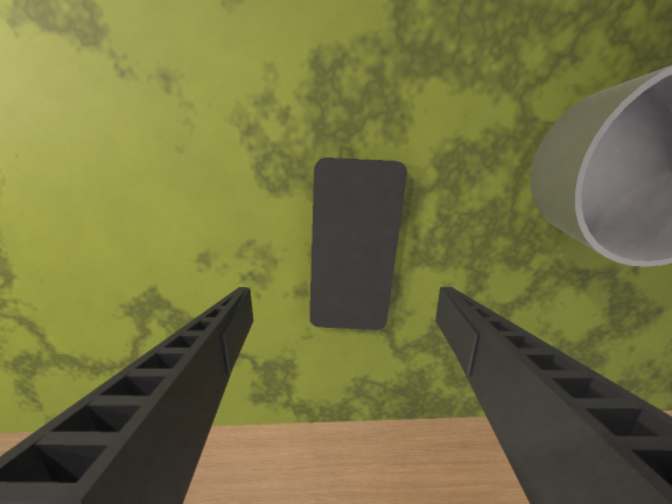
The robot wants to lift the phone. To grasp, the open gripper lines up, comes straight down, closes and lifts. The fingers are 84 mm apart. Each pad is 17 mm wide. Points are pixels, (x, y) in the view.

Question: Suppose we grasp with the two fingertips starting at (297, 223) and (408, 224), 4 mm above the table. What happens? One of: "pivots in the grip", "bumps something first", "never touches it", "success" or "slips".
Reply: success
